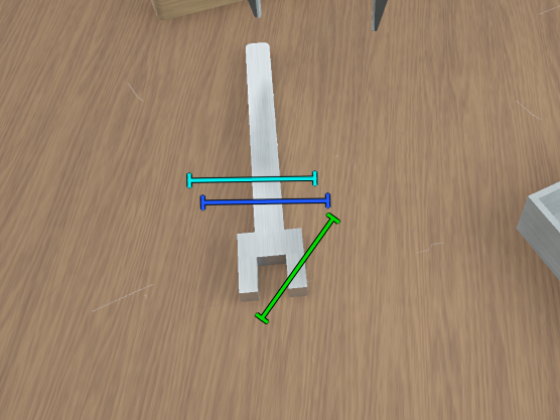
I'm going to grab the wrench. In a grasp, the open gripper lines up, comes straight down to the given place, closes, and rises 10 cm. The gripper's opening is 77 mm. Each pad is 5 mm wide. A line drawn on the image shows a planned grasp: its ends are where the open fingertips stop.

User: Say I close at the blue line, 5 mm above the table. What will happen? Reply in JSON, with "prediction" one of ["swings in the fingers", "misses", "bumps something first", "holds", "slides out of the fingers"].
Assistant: {"prediction": "holds"}
